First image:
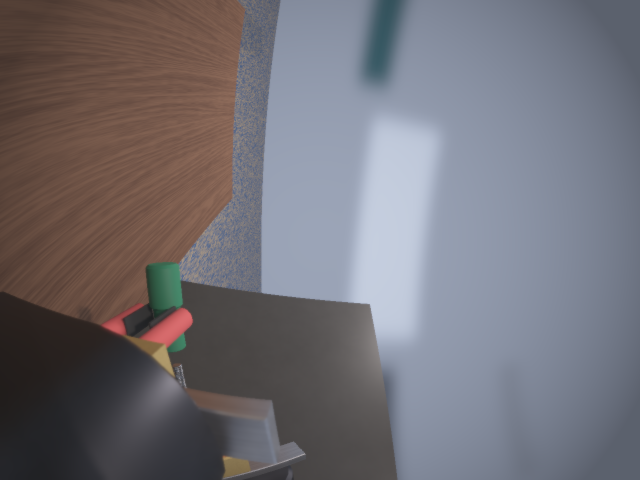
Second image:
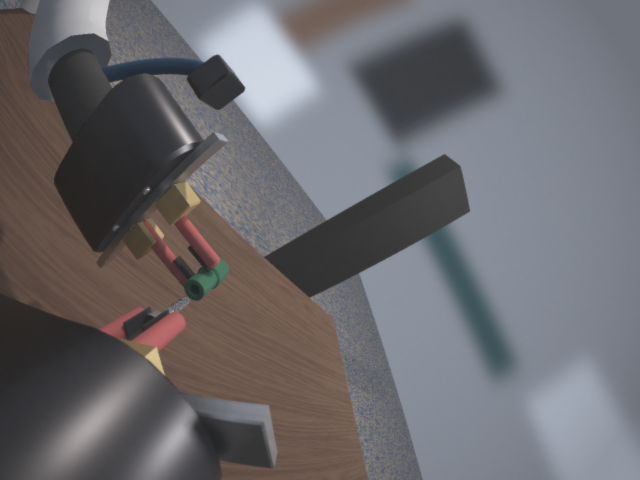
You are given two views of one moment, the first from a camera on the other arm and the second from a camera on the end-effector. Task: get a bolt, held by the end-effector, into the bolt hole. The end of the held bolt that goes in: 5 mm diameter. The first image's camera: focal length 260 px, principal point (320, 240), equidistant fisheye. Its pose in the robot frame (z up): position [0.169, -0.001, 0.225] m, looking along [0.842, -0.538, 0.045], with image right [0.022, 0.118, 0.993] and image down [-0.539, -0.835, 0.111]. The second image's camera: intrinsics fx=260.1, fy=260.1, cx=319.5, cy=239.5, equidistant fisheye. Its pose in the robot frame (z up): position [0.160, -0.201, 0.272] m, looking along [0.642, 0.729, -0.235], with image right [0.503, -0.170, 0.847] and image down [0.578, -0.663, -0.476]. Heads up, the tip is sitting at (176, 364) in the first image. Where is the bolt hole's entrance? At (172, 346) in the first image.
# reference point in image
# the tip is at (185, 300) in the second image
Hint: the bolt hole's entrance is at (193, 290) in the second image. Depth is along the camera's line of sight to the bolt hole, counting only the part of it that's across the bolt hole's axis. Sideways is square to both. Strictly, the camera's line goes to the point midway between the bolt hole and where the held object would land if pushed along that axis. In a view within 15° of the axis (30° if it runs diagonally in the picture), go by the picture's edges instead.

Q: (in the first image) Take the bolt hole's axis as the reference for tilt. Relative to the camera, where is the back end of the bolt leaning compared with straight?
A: Toward the camera
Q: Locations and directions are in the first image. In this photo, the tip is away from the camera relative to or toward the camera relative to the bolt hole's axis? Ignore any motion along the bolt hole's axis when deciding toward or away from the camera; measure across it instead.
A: away
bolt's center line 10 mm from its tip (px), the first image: (180, 382)
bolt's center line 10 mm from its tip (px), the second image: (176, 306)
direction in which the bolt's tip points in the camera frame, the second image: [0.02, -0.12, 0.99]
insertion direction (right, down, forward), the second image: [0.00, -0.21, 0.98]
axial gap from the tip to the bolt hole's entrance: 10.9 mm
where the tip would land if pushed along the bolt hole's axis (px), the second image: (194, 292)
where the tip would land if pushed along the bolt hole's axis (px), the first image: (172, 345)
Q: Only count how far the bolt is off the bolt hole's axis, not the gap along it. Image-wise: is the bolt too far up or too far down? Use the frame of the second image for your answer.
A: Too far down
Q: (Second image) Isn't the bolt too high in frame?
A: No
